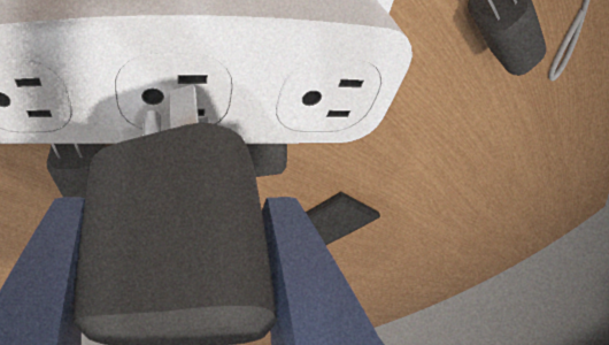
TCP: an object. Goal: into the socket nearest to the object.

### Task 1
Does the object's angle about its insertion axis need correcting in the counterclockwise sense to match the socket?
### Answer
No.

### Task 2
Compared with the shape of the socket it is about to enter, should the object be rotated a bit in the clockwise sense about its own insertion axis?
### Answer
Yes

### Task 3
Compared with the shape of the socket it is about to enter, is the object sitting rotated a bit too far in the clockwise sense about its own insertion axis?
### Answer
No
